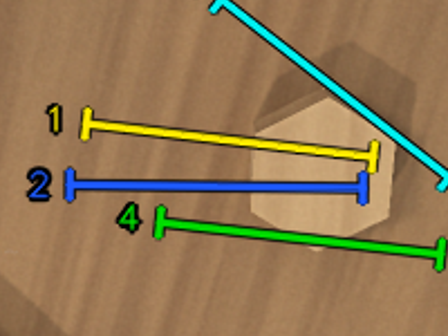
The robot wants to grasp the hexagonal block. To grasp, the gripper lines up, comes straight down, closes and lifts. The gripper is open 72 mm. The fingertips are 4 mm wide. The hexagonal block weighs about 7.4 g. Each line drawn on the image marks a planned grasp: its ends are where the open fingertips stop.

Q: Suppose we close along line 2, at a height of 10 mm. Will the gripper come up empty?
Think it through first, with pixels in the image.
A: Open fingertips: (69, 184) and (363, 188)
Way in: a finger hits the hexagonal block at (368, 182).
Answer: Yes.
